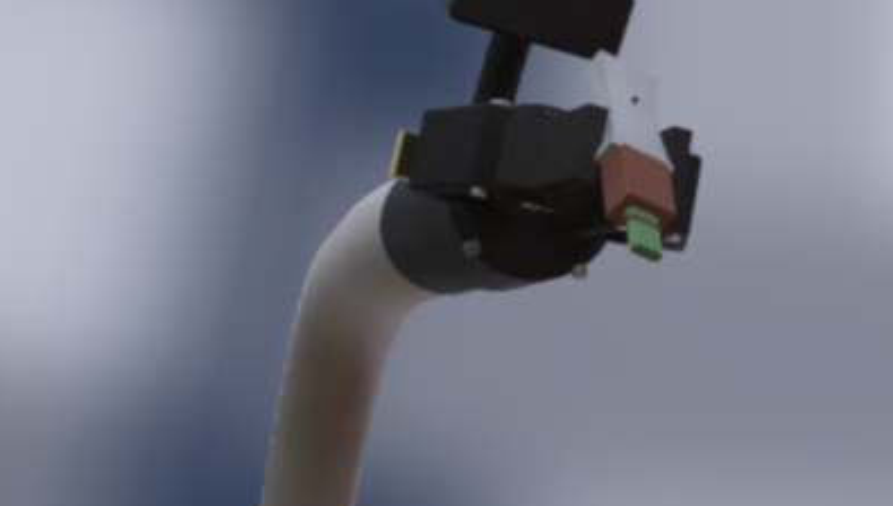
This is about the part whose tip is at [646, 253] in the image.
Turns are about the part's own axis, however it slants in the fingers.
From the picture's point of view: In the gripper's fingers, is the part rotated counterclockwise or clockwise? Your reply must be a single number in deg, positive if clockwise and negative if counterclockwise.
+13
